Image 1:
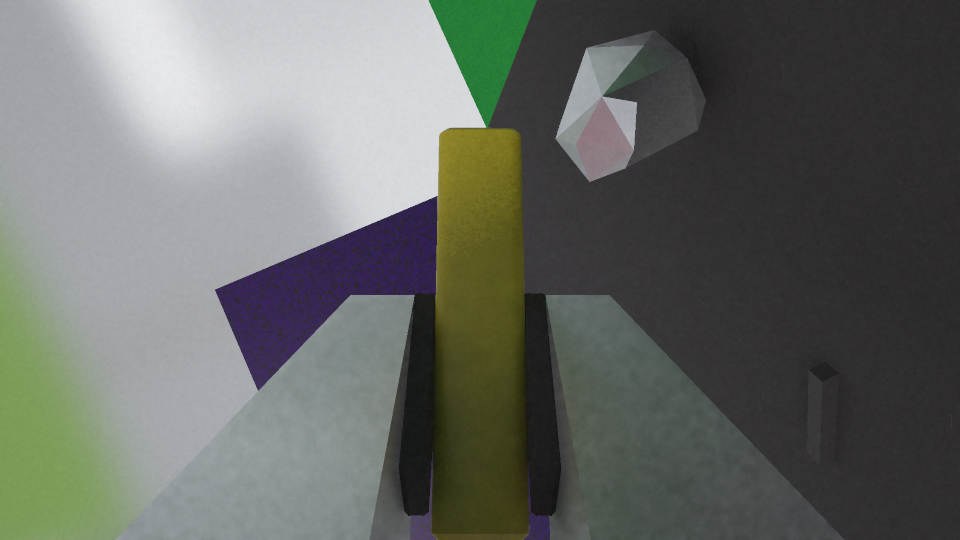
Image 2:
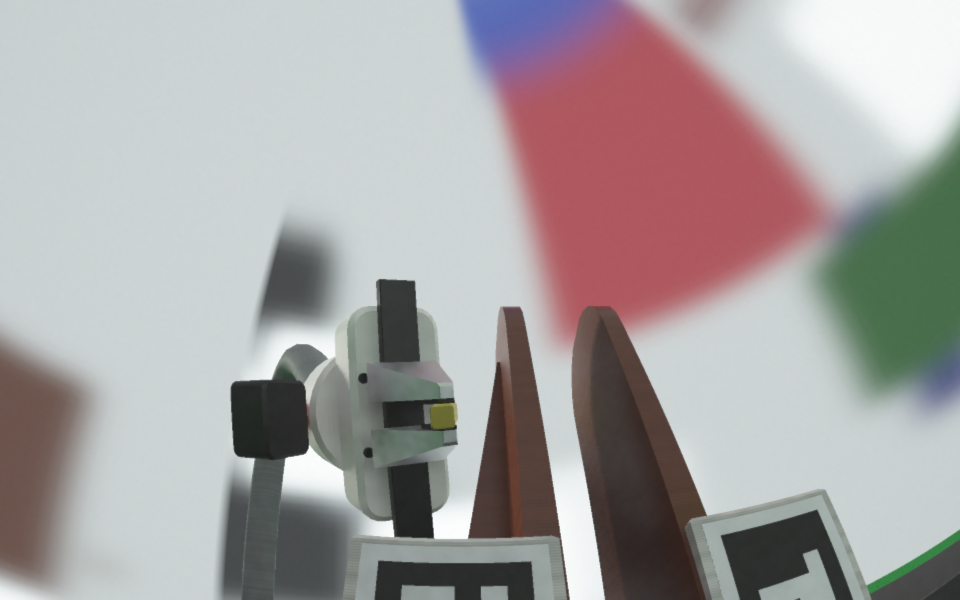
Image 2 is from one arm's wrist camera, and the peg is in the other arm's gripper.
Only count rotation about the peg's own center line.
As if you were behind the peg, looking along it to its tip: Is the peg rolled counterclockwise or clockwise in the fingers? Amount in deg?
0°
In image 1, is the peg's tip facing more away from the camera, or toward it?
away
